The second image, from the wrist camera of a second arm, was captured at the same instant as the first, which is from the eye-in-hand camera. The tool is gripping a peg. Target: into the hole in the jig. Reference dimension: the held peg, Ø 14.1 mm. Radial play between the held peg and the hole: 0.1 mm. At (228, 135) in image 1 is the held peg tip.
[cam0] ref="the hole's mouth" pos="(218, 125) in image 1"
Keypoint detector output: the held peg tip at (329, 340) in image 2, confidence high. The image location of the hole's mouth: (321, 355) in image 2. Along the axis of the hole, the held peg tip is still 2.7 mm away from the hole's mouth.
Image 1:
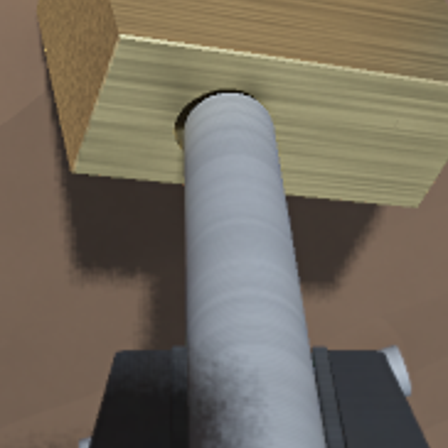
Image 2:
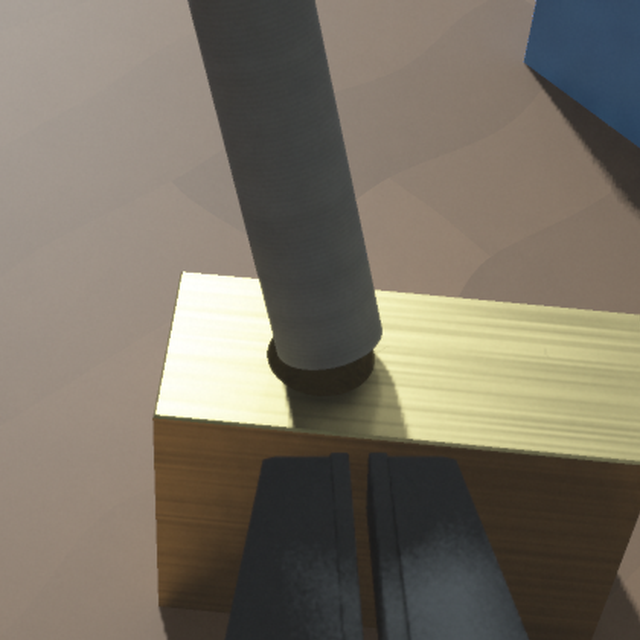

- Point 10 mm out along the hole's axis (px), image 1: (233, 169)
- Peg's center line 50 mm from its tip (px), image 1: (244, 309)
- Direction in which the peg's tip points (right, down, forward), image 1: [0.00, -0.56, 0.83]
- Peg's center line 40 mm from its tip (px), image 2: (262, 47)
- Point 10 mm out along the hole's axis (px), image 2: (326, 301)
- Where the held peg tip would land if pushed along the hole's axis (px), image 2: (328, 354)
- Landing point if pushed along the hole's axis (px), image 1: (225, 123)
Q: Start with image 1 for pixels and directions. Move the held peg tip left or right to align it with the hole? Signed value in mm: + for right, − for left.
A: -1.0
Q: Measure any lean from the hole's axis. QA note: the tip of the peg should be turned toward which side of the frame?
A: Left
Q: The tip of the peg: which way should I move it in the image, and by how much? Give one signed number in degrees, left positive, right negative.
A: 6°
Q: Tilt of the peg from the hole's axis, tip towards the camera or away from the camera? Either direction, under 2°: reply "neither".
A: Away
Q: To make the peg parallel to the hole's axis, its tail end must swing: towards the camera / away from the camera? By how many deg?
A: Away, 20°
